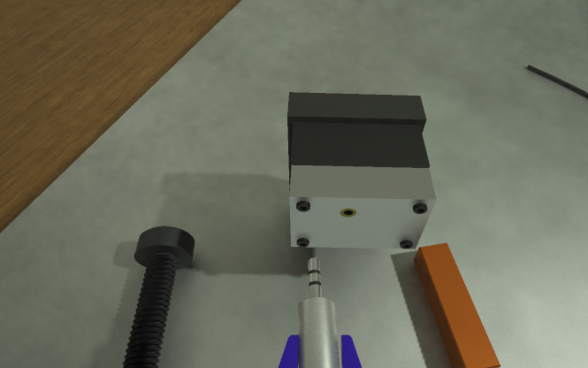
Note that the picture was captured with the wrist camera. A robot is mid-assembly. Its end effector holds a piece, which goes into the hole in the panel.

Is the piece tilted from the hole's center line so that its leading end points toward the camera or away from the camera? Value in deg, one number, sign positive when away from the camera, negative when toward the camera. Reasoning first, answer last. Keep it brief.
Leading end at (313, 259)
20 mm back along its center line: (317, 328)
If it were straight, that would be at (312, 329)
The difference has a component of 1.2 px toward the camera
At about 1.25 px/mm, that's 1.2 / 1.25 = 1.0 mm
Its rear end leans asin(1.0 / 20) = 3° that way, so its leading end points away from the camera
=> 3

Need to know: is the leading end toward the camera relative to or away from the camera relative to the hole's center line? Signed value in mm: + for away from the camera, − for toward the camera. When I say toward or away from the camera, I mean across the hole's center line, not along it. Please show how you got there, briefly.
Leading end at (313, 259), hole at (348, 212)
Gap along the axis ≈ 32.5 mm
Pushed straight in, it lands at (314, 174)
Its miss has a component of 38.9 px toward the camera
Scale that way ≈ 1.47 px/mm
Offset = 38.9 / 1.47 = 26.5 mm
=> -26.5

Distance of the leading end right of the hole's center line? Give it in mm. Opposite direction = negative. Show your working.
Leading end at (313, 259), hole at (348, 212)
Gap along the axis ≈ 32.5 mm
Pushed straight in, it lands at (314, 174)
Its miss has a component of 32.5 px left
Scale that way ≈ 2.57 px/mm
Offset = 32.5 / 2.57 = 12.6 mm
=> -12.6
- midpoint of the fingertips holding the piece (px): (320, 336)
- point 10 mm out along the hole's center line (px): (349, 234)
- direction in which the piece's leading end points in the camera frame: [-0.06, -0.67, 0.74]
